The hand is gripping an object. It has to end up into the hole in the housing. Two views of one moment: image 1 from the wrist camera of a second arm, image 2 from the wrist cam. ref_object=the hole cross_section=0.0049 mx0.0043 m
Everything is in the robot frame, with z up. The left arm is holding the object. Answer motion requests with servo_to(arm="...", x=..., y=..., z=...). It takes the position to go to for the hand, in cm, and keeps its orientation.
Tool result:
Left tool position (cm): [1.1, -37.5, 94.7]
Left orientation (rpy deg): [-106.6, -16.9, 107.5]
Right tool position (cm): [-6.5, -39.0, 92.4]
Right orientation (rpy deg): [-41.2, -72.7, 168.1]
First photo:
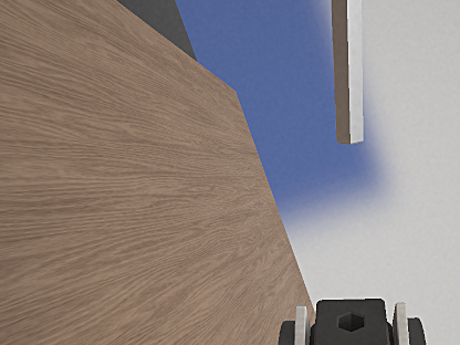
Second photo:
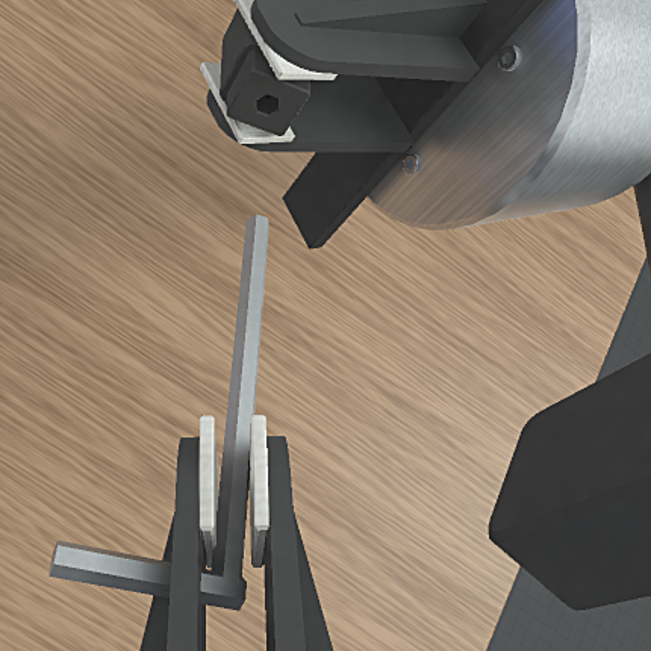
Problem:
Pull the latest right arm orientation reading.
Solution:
[-41.2, -72.7, 168.1]

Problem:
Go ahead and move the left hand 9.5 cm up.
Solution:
servo_to(arm="left", x=1.1, y=-37.5, z=104.2)
